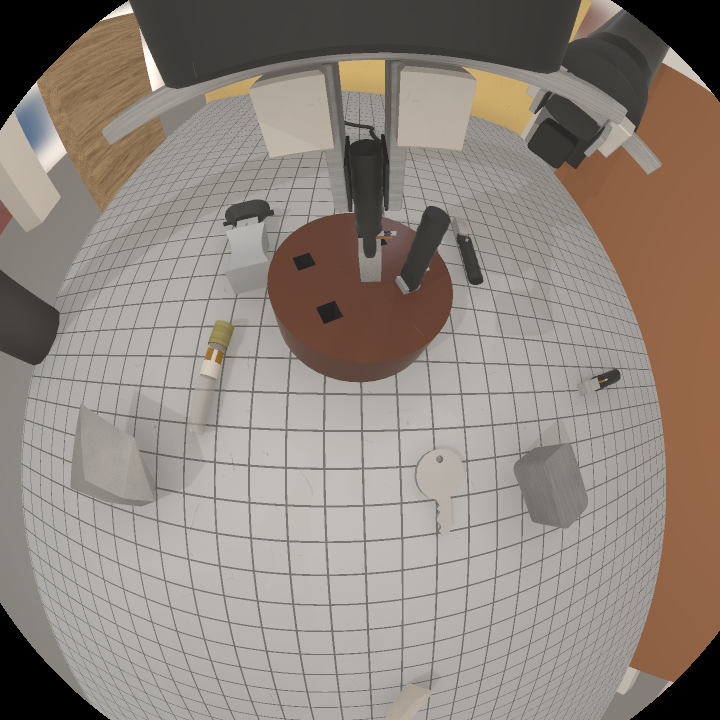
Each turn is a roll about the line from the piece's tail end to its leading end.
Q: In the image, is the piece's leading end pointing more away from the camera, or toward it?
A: Away
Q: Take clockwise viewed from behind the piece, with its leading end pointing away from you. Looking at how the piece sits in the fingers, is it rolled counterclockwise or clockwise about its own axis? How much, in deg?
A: 0°
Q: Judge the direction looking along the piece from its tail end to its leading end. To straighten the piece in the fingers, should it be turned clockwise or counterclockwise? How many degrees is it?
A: 0°
